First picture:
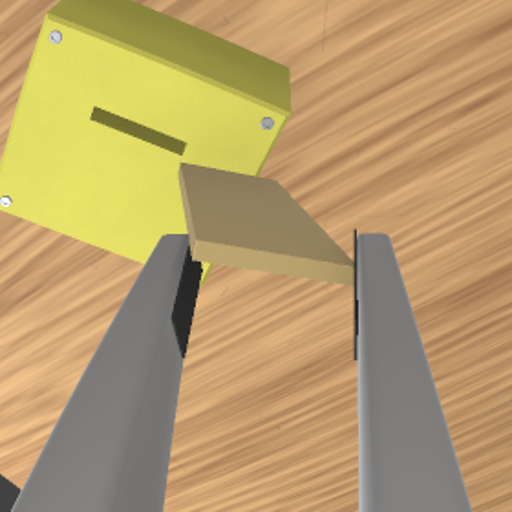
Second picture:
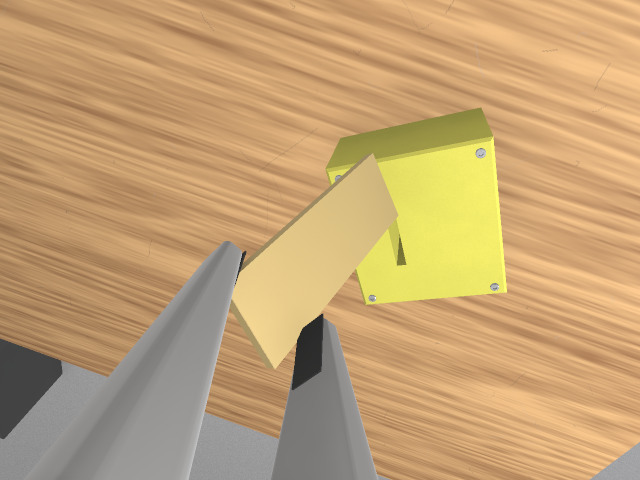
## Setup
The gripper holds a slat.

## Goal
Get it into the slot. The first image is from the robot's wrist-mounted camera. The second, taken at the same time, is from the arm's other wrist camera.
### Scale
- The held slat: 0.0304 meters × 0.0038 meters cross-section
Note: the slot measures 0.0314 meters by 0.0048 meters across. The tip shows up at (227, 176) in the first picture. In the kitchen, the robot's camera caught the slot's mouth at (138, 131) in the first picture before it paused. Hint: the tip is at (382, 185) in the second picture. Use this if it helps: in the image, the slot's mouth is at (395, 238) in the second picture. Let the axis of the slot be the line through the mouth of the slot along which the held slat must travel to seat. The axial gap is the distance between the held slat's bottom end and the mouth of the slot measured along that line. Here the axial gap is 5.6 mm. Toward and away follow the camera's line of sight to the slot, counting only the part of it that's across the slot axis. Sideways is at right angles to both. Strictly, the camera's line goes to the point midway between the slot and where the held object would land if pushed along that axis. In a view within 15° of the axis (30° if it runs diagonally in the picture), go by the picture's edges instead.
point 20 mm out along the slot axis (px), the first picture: (126, 159)
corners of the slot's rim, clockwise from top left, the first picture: (94, 106), (187, 143), (182, 156), (89, 119)
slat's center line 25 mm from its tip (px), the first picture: (236, 192)
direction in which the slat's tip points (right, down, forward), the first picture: [-0.26, -0.30, 0.92]
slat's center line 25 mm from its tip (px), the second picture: (356, 213)
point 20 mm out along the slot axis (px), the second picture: (393, 262)
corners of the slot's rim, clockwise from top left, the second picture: (383, 210), (394, 209), (406, 264), (396, 265)
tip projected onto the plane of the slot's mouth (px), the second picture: (383, 180)
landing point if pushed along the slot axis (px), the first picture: (228, 168)
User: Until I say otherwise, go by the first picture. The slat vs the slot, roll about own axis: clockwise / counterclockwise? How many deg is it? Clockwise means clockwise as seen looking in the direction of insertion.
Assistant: 11 degrees counterclockwise
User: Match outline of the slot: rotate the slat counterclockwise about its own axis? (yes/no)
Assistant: no
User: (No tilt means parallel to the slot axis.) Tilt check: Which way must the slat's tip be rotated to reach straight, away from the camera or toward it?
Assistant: The tip must be rotated 20° toward the camera.
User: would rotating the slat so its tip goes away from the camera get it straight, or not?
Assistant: no
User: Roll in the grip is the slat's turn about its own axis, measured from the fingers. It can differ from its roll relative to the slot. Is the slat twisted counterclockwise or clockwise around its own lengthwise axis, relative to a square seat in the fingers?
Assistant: clockwise
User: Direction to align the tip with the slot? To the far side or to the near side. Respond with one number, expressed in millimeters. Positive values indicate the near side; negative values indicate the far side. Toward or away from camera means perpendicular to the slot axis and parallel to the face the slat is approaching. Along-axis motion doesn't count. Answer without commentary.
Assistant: 4.9
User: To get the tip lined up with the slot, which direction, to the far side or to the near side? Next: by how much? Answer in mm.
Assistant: 4.9 mm to the near side
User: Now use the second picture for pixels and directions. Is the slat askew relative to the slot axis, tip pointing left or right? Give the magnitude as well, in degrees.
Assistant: 19 degrees right
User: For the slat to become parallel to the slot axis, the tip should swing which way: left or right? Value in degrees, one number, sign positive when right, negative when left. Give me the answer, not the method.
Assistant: -19
